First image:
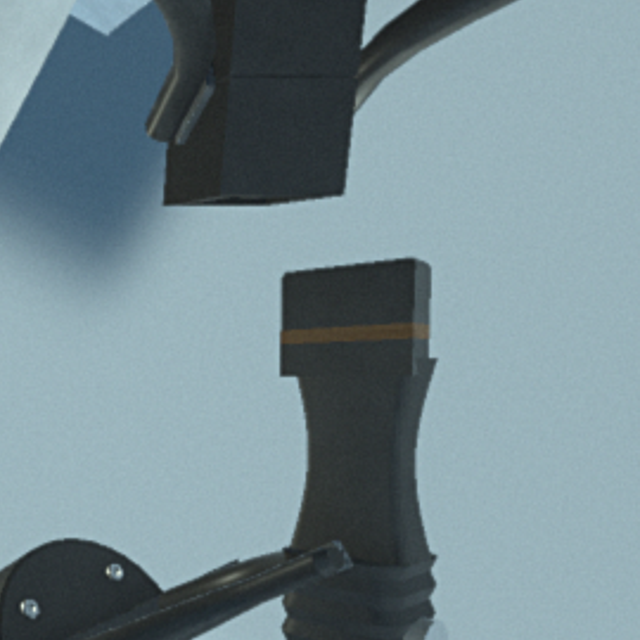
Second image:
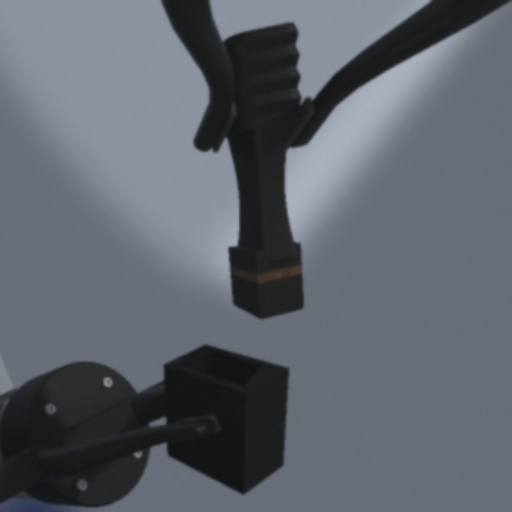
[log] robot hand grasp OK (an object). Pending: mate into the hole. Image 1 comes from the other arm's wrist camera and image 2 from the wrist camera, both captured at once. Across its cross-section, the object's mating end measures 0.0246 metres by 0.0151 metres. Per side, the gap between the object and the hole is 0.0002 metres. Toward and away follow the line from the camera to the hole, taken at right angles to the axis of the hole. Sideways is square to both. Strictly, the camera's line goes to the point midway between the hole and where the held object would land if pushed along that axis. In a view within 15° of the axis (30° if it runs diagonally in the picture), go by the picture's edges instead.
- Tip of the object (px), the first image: (364, 266)
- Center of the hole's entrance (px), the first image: (244, 201)
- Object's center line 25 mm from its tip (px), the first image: (361, 396)
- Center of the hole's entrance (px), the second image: (223, 366)
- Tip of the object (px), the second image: (268, 308)
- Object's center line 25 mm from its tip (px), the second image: (263, 232)
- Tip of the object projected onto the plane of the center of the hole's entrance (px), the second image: (267, 342)
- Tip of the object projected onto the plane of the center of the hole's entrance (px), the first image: (372, 201)
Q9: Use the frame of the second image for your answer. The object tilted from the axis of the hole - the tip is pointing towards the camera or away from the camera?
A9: Towards
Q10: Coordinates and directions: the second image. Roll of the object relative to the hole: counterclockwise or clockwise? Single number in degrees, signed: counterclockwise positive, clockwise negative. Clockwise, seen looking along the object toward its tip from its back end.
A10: -34.7
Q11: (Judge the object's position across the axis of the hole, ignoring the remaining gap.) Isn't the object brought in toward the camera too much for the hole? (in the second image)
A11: No
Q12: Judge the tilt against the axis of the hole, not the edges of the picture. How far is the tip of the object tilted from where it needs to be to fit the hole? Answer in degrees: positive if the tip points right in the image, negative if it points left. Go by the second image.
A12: +5.4°
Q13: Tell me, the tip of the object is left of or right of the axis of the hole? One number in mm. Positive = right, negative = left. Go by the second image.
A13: 13.1
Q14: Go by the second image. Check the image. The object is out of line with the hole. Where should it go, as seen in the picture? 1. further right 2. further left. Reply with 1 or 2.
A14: 2
